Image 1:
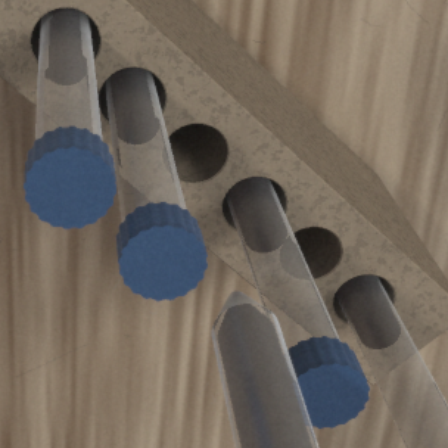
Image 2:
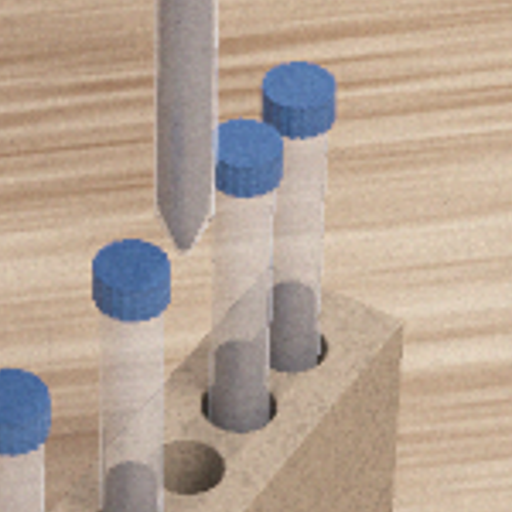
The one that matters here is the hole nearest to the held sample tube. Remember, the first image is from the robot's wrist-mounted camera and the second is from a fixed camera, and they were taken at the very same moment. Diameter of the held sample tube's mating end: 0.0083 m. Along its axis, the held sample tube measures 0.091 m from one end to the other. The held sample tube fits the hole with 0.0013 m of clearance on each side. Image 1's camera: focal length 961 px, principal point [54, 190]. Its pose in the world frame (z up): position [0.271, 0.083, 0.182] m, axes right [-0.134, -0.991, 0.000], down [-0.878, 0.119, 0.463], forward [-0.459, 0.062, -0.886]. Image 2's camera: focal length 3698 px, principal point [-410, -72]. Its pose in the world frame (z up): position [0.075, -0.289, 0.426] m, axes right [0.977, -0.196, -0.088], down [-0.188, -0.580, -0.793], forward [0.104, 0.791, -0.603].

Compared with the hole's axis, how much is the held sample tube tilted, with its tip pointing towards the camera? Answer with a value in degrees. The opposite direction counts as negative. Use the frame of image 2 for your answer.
1
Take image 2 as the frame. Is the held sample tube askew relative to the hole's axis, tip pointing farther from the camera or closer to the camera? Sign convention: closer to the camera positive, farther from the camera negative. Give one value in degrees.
1
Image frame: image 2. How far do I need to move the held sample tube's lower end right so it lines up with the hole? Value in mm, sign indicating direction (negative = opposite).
0.7
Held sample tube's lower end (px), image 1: [236, 297]
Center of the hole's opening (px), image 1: [195, 154]
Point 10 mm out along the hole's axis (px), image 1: [203, 181]
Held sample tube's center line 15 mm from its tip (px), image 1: [255, 370]
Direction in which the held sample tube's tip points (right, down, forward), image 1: [0.02, -0.46, 0.89]
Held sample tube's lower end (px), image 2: [183, 250]
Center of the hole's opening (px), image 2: [186, 465]
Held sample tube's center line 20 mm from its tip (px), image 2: [184, 138]
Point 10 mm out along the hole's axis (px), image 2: [186, 416]
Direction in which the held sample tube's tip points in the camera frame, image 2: [0.09, 0.80, 0.59]
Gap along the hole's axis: 41.8 mm
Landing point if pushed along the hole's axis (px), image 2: [181, 466]
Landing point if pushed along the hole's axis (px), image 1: [194, 157]
